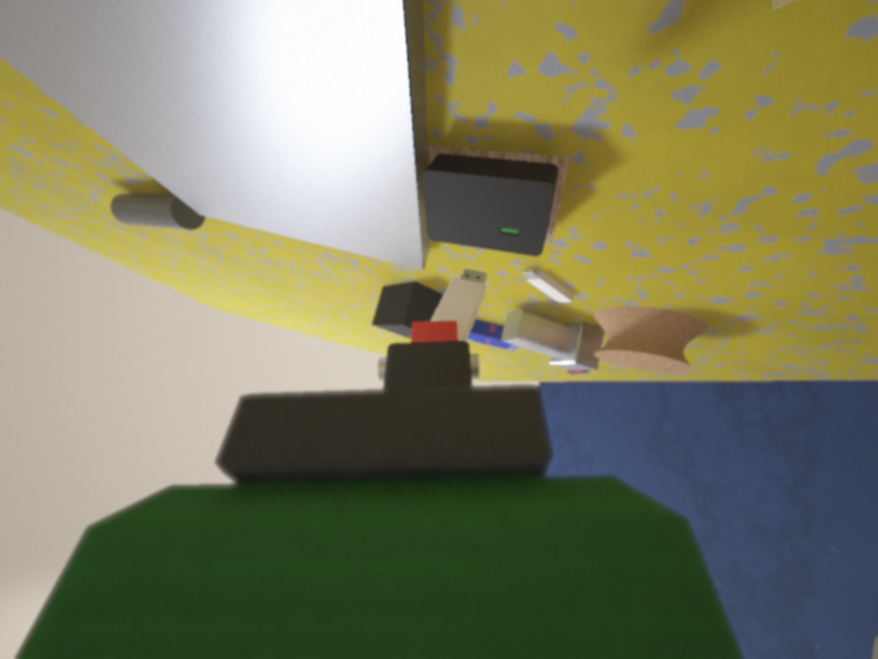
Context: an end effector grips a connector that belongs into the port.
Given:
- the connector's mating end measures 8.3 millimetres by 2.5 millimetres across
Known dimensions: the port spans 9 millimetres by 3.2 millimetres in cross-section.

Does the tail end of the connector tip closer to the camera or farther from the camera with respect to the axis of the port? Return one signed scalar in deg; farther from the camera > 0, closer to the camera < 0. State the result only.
+2.2

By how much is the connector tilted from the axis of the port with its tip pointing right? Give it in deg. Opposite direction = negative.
+2.3

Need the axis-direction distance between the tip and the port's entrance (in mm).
28.1 mm

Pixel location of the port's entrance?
[509, 232]

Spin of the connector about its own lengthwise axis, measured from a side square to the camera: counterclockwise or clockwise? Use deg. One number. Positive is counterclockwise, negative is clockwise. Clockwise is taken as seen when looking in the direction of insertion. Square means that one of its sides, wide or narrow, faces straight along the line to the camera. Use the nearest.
+18.4

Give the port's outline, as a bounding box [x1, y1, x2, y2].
[497, 227, 521, 236]

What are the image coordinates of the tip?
[475, 272]

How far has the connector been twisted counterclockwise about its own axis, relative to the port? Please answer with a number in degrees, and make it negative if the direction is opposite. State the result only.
+0.1

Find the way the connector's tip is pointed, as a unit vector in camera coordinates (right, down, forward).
[0.36, -0.72, 0.60]

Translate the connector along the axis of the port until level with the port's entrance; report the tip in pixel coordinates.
[494, 226]
